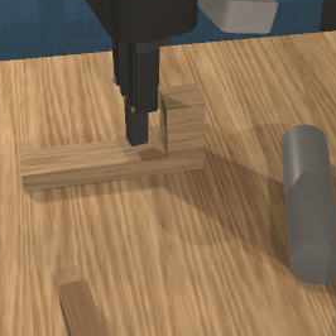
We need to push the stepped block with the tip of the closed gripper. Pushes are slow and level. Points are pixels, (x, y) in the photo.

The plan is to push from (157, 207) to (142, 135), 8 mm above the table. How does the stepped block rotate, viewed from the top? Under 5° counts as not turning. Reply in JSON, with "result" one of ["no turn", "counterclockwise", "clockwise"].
{"result": "counterclockwise"}
